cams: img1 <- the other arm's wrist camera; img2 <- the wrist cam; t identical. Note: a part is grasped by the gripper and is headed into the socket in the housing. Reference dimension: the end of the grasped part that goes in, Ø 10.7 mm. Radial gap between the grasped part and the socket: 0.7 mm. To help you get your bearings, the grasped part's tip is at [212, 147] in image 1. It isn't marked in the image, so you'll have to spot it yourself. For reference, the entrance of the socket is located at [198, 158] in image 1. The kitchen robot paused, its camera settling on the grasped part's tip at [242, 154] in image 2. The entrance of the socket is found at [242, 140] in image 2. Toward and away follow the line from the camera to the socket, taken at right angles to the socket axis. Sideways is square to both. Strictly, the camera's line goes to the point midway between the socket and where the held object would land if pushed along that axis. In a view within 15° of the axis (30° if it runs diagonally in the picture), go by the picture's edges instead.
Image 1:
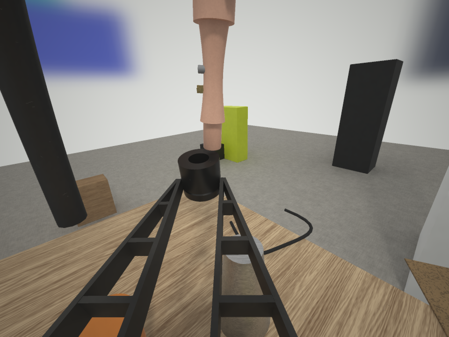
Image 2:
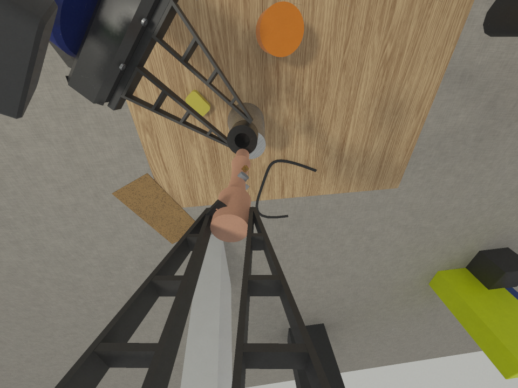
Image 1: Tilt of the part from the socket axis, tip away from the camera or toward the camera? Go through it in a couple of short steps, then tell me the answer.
If it were straight, the part would be seen about 64° from end-on
It's seen about 69° from end-on
Its back end leans 69 - 64 = 5° away from the camera, so its tip points toward the camera
So: Toward

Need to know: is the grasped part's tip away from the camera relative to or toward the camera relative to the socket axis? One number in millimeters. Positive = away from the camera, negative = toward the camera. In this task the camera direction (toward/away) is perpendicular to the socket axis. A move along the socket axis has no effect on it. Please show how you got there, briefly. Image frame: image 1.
Image 1: tip at [212, 147], socket at [198, 158]
Image 2: tip at [242, 154], socket at [242, 140]
Let g be the gap along the axis, d the offset away from image 1's camera, and s the offset to the right in image 1
s ≈ 8.7 mm
In image 1 it looks 5.4 mm out along the axis: 0.88 g + 0.48 d - 0.02 s = 5.4
In image 2 it looks 4.4 mm across the axis (right is positive): 0.98 d - 0.17 s = 4.4
Solving: g = 3.1 mm, d = 6.0 mm
So: 6.0

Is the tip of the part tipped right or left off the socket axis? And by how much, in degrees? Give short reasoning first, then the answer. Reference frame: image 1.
Tip at [212, 147]
50 mm back along its center line: [213, 50]
If it were straight, that would be at [203, 50]
The difference has a component of 10.4 px right
At about 2.11 px/mm, that's 10.4 / 2.11 = 4.9 mm
Its back end leans asin(4.9 / 50) = 6° that way, so its tip points left
So: 6 deg left
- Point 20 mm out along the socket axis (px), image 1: [194, 125]
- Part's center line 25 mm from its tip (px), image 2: [240, 169]
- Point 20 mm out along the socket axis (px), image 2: [239, 147]
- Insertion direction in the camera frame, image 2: [0.03, -0.47, 0.88]
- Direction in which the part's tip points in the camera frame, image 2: [0.02, -0.57, 0.82]
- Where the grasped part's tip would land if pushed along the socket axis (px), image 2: [243, 153]
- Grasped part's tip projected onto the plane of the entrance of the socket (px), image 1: [212, 151]
